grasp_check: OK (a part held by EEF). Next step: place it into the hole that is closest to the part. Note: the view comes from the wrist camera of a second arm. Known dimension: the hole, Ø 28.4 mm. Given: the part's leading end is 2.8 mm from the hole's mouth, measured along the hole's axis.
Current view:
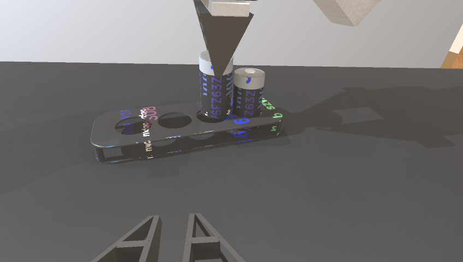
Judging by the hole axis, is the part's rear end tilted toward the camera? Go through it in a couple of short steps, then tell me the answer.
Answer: Lower end at (215, 110)
20 mm back along its center line: (215, 90)
If it were straight, that would be at (215, 89)
The difference has a component of 1.1 px toward the camera
At about 0.47 px/mm, that's 1.1 / 0.47 = 2.3 mm
Its rear end leans asin(2.3 / 20) = 7° that way, so its lower end points away from the camera
Answer: yes
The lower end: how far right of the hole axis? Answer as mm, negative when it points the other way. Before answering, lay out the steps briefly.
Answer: Lower end at (215, 110), hole at (212, 114)
Gap along the axis ≈ 2.8 mm
Pushed straight in, it lands at (215, 113)
Its miss has a component of 3.3 px right
Scale that way ≈ 1.13 px/mm
Offset = 3.3 / 1.13 = 2.9 mm
Answer: 2.9
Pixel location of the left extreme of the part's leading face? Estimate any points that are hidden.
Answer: (200, 110)
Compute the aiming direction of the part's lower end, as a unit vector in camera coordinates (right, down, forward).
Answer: [-0.05, 0.77, 0.64]
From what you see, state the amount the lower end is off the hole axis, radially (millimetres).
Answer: 4.3 mm
